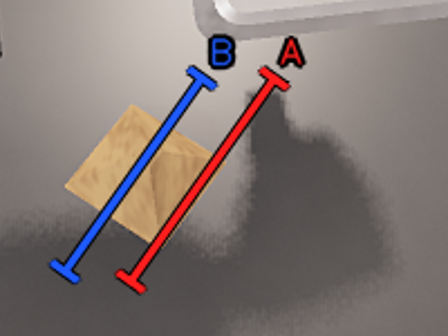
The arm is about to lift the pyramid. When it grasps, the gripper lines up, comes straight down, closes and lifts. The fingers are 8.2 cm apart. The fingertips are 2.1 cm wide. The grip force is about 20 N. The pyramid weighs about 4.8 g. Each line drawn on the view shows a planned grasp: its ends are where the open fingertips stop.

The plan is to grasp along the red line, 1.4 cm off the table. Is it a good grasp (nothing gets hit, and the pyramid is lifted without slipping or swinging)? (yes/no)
no
